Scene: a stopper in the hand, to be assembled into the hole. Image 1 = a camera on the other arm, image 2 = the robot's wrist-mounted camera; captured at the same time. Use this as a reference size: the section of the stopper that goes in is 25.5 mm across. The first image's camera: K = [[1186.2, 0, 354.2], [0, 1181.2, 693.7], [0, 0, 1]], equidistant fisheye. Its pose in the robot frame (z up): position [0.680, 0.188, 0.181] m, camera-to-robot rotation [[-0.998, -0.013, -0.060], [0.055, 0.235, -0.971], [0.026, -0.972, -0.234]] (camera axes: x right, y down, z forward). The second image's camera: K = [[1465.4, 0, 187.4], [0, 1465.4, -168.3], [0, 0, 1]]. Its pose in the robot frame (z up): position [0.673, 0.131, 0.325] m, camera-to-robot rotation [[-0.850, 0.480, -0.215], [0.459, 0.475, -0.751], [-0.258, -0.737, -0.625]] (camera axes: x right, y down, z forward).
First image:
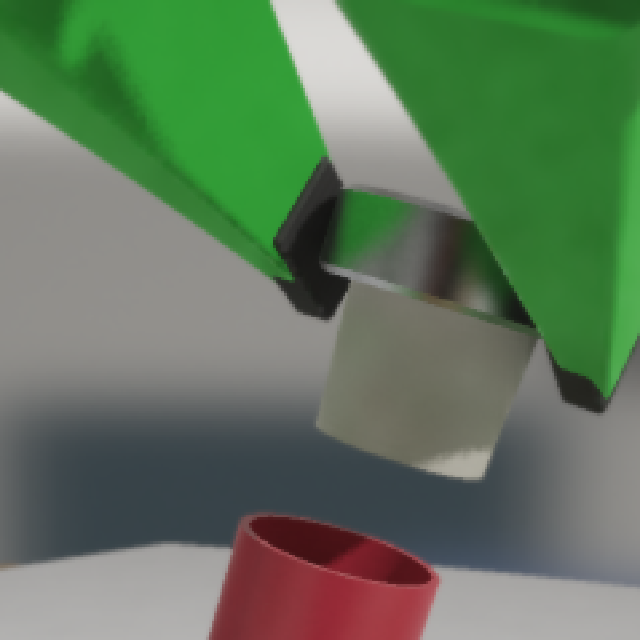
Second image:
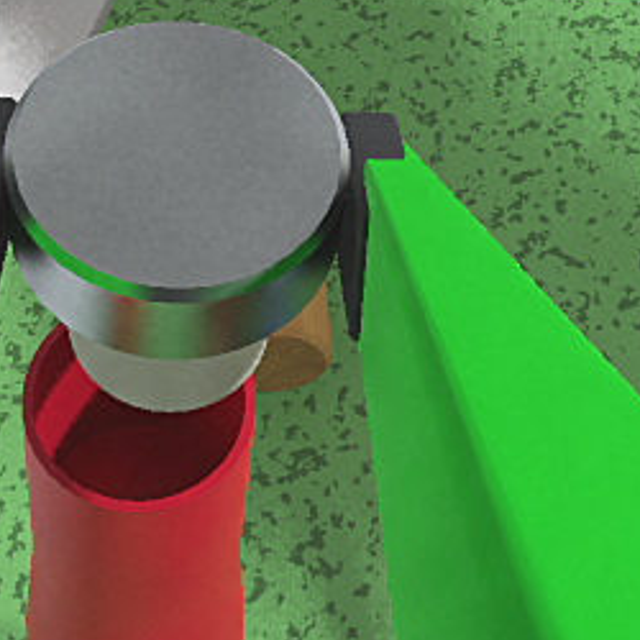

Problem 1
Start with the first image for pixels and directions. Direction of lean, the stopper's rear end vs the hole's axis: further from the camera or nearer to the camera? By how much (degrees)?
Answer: nearer, 1 deg
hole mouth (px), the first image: (341, 549)
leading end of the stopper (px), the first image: (399, 449)
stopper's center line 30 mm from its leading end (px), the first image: (467, 237)
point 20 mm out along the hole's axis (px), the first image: (384, 411)
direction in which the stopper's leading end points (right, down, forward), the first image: [-0.29, 0.89, 0.34]
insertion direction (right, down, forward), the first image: [-0.29, 0.90, 0.33]
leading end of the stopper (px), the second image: (168, 316)
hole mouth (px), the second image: (139, 396)
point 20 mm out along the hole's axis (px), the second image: (140, 304)
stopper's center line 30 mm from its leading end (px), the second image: (176, 156)
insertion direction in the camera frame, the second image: [-0.03, 0.77, 0.64]
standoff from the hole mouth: 16 mm
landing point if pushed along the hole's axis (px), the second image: (166, 387)
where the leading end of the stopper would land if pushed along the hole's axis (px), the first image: (365, 557)
